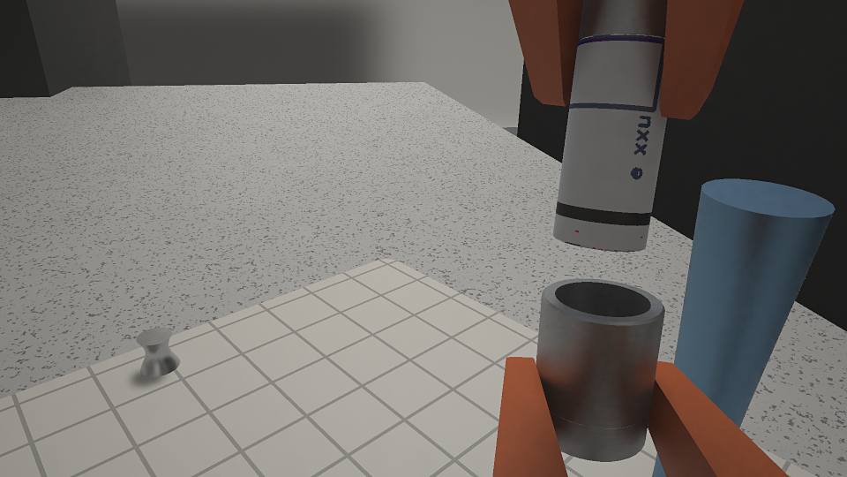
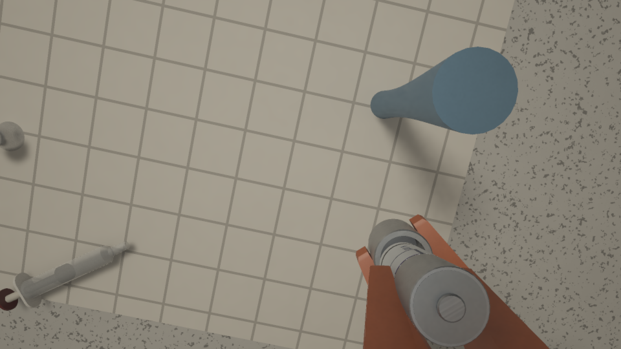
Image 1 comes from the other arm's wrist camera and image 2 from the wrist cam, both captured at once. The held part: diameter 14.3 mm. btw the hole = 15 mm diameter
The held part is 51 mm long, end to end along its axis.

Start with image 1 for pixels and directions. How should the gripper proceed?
Swing the held part's rear end 6 degrees nearer to the camera, pivoting on its tip. Move the held part 0.0016 m to the right. Then slide it straight in.
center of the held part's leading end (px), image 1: x=597, y=242
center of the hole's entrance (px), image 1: x=601, y=298
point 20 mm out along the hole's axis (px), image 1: x=616, y=176
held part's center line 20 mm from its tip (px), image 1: x=616, y=115
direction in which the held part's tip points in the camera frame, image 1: [-0.09, 0.98, 0.18]
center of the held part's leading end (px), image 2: x=403, y=265
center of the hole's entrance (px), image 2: x=403, y=258
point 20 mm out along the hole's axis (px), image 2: x=415, y=276
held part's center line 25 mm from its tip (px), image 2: x=420, y=281
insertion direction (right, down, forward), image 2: [0.07, -0.03, 1.00]
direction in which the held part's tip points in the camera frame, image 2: [0.06, 0.08, 0.99]
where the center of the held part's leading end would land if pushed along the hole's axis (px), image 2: x=398, y=258
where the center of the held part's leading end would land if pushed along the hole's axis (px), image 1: x=592, y=295
